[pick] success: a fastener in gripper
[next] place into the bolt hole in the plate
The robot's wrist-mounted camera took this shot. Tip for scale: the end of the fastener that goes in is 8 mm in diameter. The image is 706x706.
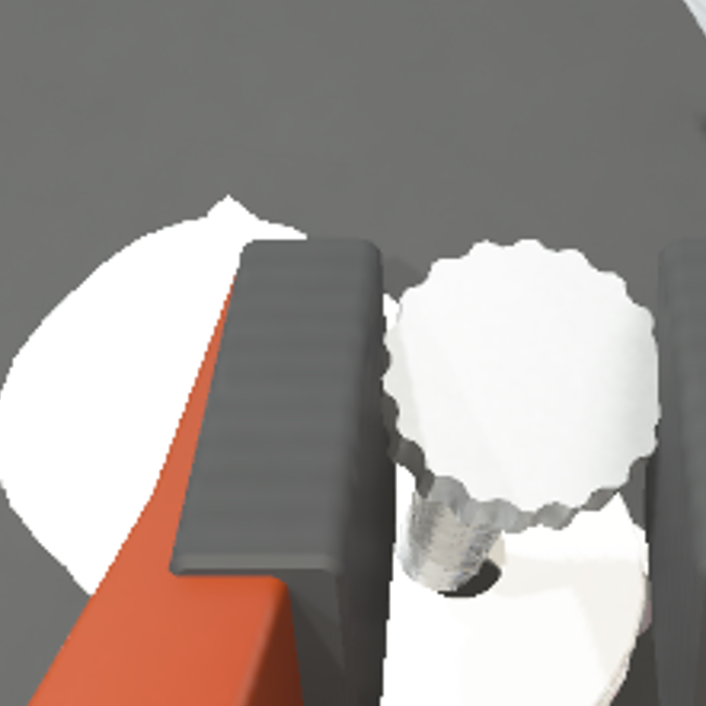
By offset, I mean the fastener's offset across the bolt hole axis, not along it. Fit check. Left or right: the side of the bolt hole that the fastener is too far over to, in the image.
Left

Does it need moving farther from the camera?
Yes.

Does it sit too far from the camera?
No.

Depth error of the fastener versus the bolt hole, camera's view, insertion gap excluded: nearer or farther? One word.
nearer

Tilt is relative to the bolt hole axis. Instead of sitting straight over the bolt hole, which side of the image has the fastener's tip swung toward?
Left

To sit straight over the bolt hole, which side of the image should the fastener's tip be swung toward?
Right
